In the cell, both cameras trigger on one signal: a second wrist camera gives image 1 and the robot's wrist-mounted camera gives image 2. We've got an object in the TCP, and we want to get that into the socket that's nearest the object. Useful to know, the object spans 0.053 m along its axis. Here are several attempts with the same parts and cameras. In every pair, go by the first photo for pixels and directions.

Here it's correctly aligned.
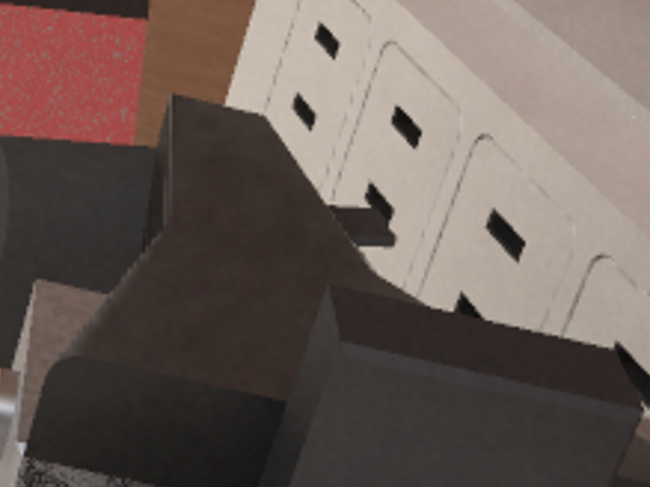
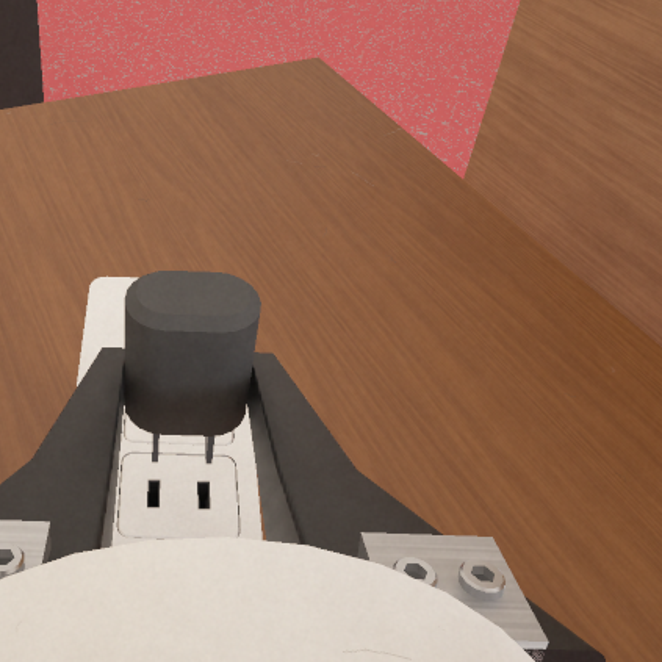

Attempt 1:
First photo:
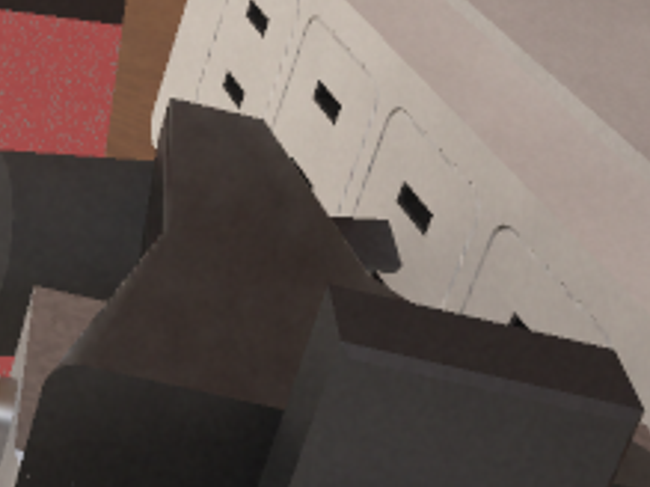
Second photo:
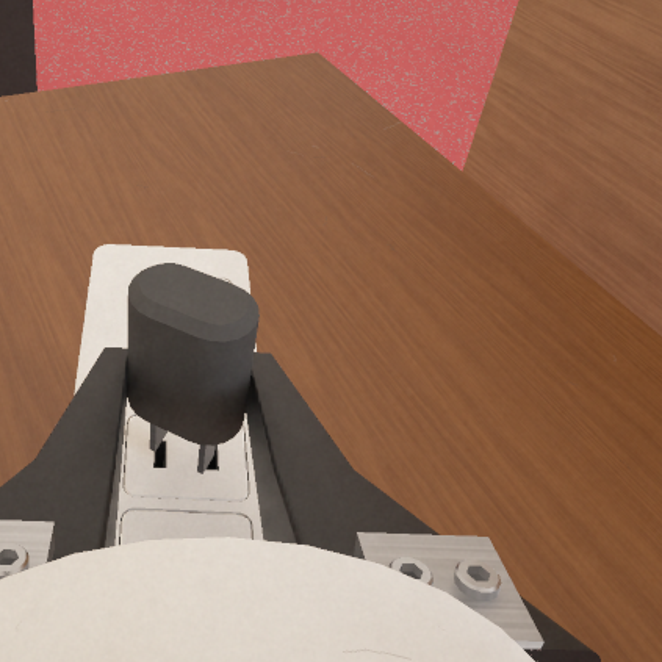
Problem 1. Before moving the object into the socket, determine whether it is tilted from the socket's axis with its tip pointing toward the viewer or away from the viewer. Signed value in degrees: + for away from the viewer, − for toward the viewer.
0.1

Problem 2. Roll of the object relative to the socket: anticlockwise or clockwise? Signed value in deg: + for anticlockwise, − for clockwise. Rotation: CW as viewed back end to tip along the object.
-27.2

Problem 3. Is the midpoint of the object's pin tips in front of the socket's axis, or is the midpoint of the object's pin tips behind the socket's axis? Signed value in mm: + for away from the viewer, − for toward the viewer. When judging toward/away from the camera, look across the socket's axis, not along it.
-2

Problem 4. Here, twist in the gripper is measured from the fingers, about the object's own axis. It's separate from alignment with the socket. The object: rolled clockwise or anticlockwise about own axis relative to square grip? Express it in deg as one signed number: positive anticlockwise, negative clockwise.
-27.2

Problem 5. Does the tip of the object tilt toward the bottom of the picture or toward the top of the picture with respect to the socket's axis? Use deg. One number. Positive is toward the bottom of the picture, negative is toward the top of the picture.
-1.3

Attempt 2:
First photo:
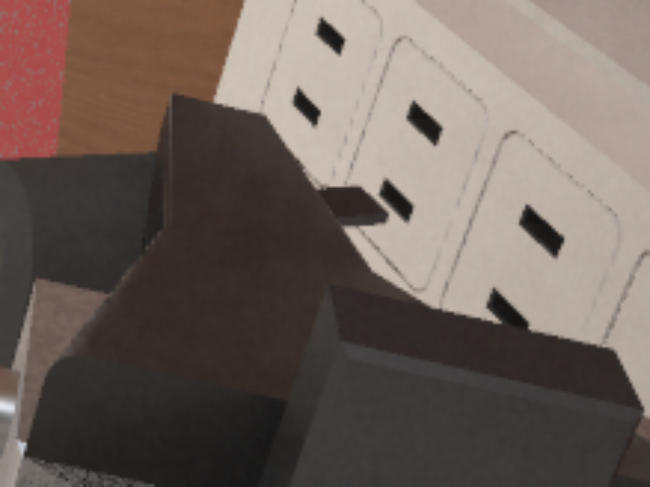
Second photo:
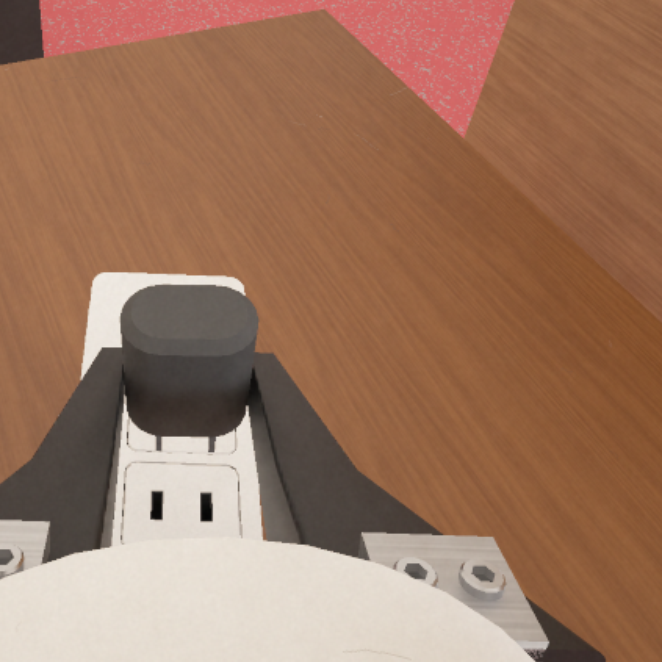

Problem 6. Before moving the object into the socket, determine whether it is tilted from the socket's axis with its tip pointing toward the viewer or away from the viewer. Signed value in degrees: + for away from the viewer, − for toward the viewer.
1.9

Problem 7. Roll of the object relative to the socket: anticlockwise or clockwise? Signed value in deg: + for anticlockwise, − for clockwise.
0.0

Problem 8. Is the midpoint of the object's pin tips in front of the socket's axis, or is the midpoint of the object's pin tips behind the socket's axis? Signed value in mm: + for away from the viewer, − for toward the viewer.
5

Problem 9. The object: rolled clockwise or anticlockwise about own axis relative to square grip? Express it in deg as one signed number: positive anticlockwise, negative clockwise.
0.0

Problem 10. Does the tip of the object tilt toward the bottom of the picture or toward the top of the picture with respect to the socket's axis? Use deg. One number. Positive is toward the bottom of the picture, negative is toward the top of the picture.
-4.0

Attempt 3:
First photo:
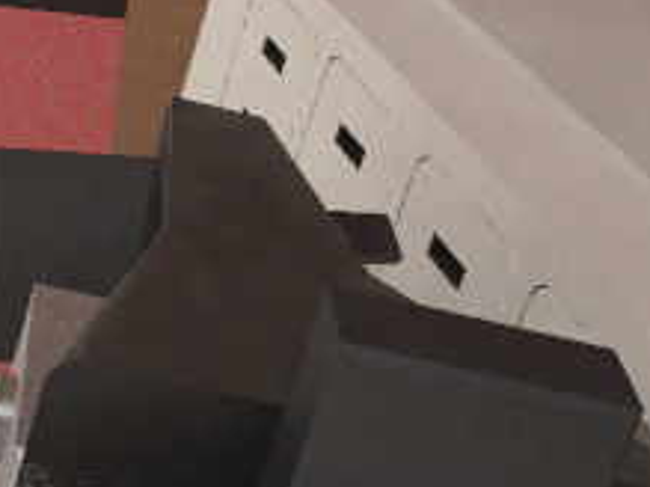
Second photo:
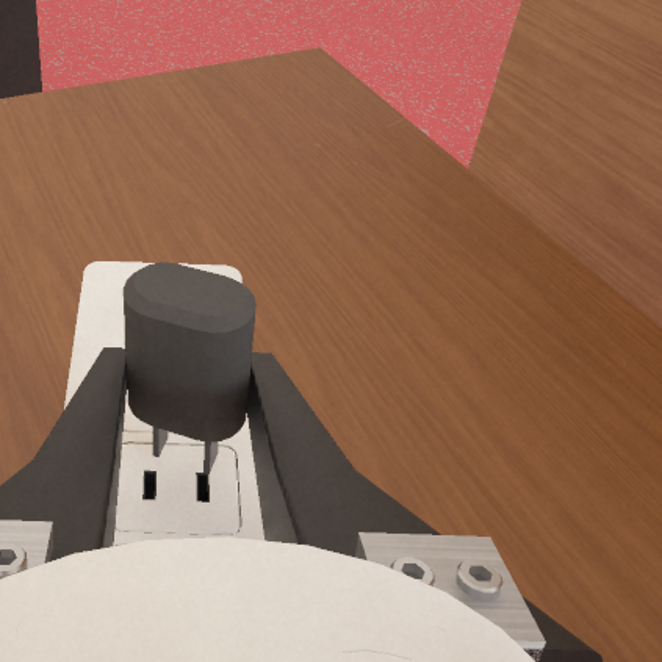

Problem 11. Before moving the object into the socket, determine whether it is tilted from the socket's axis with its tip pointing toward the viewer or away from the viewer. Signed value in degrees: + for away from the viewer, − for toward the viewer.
-2.9

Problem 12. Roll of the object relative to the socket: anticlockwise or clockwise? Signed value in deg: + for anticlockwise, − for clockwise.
-20.6

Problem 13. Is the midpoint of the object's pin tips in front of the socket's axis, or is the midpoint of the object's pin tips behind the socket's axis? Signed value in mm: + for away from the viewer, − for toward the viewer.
2

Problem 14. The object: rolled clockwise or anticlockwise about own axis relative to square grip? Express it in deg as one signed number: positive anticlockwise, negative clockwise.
-20.7

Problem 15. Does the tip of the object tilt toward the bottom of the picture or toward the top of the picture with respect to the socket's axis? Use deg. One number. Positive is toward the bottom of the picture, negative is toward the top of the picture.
-0.4

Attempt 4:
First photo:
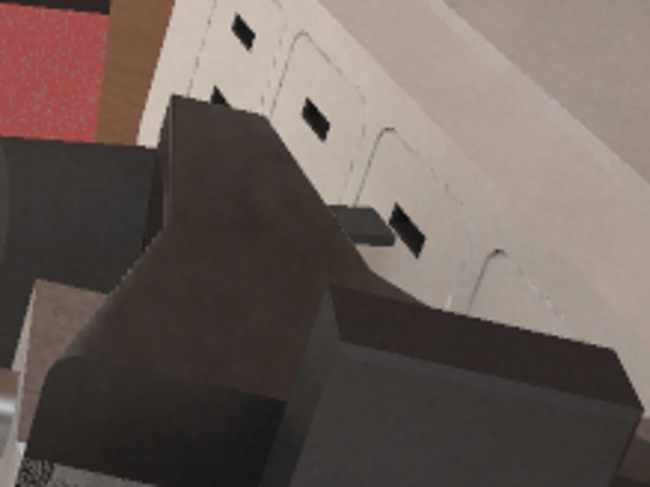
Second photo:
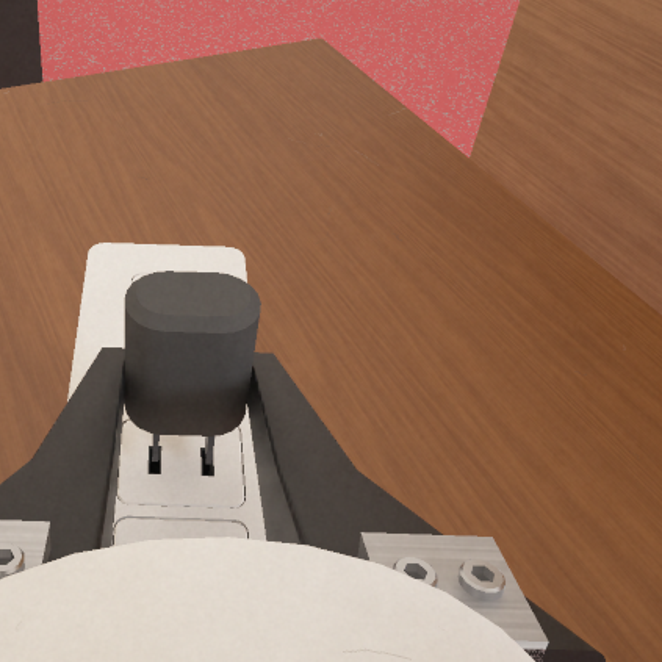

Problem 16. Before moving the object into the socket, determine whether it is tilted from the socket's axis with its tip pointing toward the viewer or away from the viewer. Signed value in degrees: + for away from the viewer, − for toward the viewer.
-0.1

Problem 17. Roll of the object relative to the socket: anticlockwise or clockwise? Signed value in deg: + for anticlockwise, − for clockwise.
0.0

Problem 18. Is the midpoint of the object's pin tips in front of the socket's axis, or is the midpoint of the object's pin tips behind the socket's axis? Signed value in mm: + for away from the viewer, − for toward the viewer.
0

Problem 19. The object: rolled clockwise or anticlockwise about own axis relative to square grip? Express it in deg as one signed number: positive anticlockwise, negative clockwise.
0.0

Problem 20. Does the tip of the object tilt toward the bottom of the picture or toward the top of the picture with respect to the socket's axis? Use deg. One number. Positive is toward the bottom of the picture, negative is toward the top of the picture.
-0.1
